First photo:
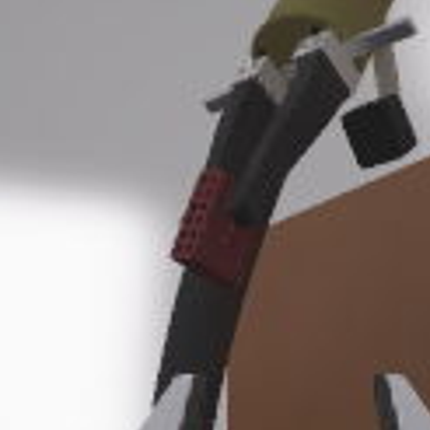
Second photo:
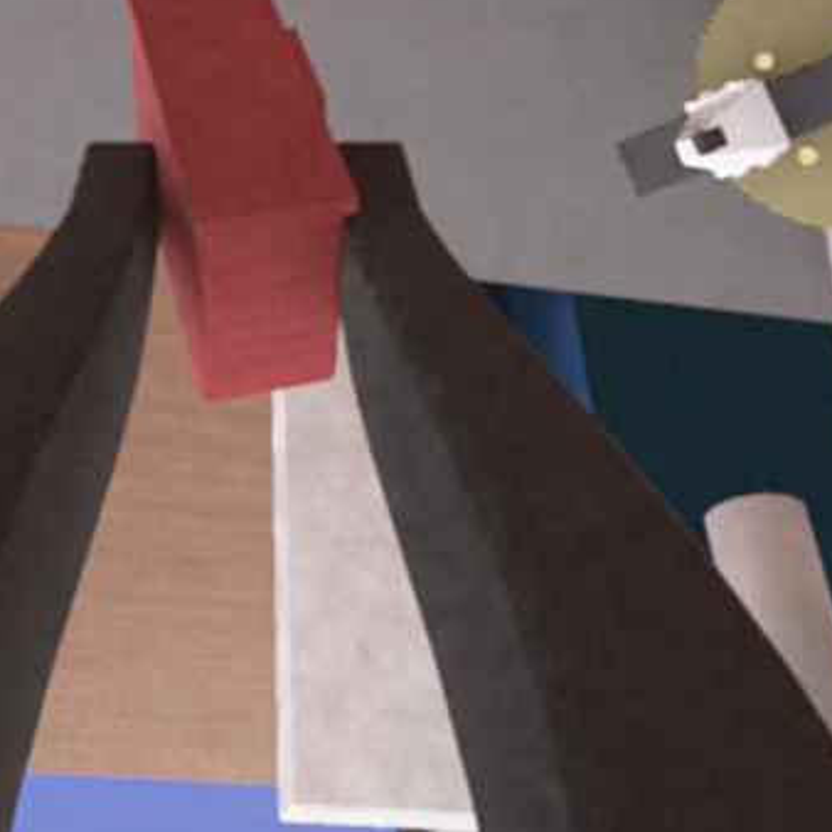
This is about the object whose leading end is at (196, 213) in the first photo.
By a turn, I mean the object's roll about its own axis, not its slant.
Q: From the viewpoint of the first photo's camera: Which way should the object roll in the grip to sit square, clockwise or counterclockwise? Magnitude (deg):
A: Counterclockwise, 13.4°

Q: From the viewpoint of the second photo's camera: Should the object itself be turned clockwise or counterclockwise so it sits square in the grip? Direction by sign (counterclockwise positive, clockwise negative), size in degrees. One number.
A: -13.4

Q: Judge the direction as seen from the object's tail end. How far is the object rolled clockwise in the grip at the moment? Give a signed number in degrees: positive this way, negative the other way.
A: -13.4

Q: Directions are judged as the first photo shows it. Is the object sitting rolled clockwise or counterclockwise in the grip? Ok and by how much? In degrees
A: Clockwise, 13.4°

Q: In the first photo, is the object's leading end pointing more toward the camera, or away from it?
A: Toward
